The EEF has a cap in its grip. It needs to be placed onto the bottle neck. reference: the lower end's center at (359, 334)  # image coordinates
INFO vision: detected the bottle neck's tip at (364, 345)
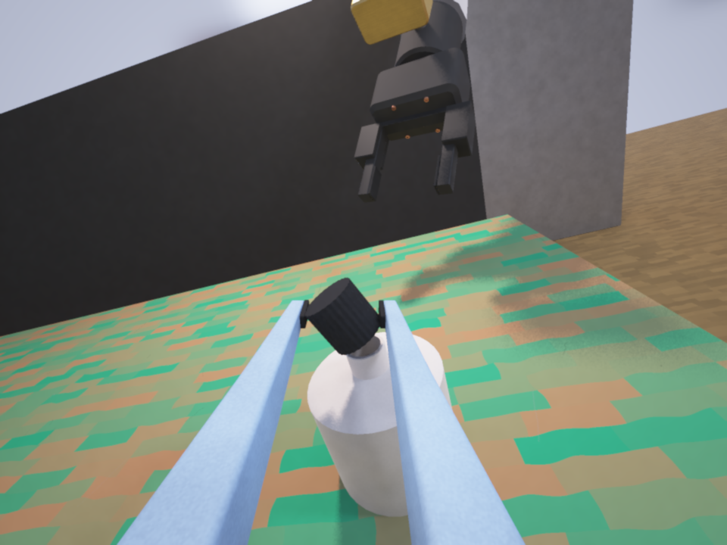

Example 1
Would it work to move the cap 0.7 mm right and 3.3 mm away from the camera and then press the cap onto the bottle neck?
Not yet. Tilt the cap's top 20.6° right and 7.3° towards the camera, pivoting on its lower end. Then make that move, and push it straight on.
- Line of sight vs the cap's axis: 66.5°
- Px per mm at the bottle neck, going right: 2.2
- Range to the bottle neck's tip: 14.8 cm
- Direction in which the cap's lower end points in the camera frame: [0.60, 0.76, 0.26]
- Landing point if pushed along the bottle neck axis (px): (364, 349)
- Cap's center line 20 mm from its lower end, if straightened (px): (346, 295)
